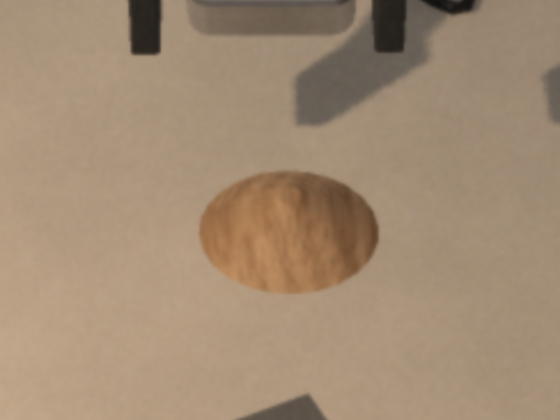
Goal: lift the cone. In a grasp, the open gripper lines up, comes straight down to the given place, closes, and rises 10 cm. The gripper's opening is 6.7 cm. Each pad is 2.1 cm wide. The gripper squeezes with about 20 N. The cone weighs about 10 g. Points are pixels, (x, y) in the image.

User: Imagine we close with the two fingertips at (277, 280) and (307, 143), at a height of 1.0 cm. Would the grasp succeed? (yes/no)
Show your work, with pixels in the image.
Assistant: Way in: clear.
The fingers overlap it by 0.6 cm from their tips.
They meet a corner or a slope.
That's too steep for friction to hold.
Answer: no
